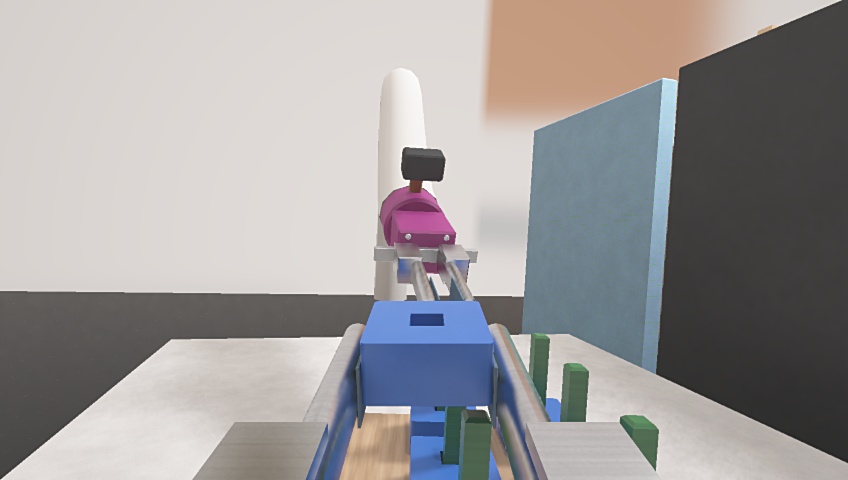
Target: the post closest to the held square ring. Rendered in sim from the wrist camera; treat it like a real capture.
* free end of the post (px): [476, 413]
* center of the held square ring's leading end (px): [426, 374]
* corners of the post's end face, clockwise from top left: [466, 409], [484, 409], [487, 418], [468, 417]
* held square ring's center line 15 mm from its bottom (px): [426, 331]
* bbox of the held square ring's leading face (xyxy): [361, 350, 492, 406]
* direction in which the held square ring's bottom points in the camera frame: [0.00, 0.98, 0.18]
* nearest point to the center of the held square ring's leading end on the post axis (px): [478, 381]
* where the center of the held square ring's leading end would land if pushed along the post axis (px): [425, 406]
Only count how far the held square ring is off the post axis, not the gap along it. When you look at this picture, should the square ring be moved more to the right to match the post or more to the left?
right
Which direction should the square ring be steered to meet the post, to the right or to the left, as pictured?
It should be steered to the right.
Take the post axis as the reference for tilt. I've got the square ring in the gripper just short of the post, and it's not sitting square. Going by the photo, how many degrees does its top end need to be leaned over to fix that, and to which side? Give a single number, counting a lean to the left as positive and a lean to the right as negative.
-2°
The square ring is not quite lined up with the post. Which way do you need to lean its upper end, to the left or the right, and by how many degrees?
To the right, 2°
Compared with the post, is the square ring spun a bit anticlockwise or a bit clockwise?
clockwise
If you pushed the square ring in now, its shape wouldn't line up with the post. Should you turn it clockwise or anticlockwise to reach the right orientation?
Turn it anticlockwise.
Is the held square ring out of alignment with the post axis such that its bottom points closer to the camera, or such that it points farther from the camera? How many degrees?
farther, 8 degrees
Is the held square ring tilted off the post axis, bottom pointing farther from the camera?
yes
